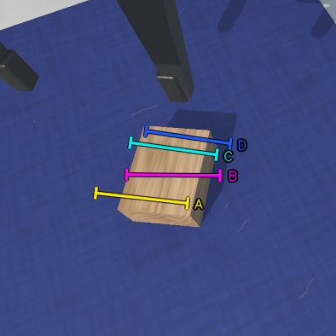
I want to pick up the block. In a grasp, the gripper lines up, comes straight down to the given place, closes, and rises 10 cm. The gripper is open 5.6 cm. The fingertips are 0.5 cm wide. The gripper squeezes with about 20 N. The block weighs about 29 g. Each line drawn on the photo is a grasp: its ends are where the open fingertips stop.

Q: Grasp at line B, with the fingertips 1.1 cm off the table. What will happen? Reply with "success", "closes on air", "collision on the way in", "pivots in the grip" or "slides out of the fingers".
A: success
